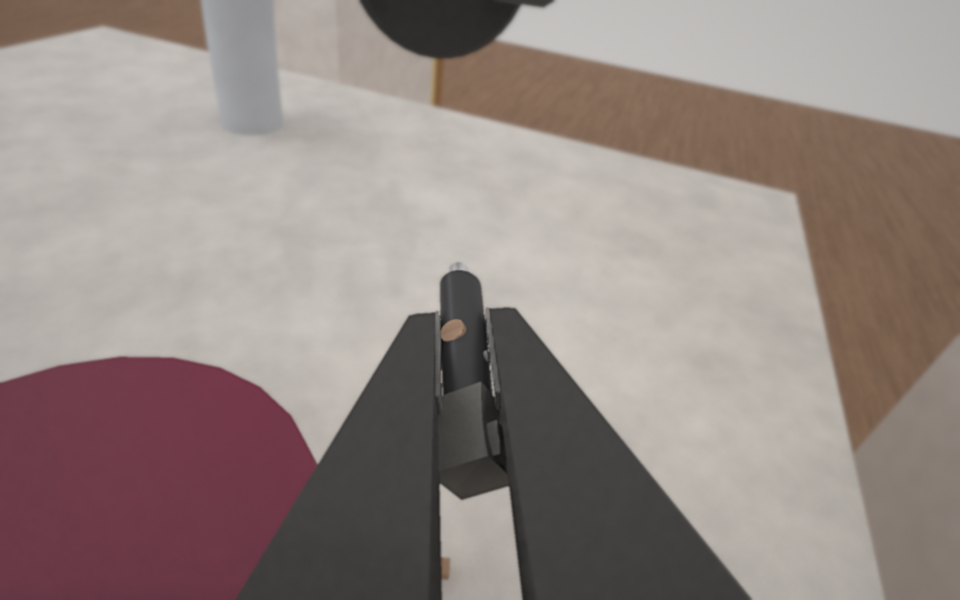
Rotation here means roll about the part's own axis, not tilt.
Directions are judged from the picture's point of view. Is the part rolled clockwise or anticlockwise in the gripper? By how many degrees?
25° anticlockwise
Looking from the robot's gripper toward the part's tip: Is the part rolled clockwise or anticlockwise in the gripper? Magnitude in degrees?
25° anticlockwise
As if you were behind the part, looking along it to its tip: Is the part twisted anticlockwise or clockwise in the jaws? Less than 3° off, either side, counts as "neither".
anticlockwise
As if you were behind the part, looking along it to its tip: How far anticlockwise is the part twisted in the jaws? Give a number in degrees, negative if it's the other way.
25
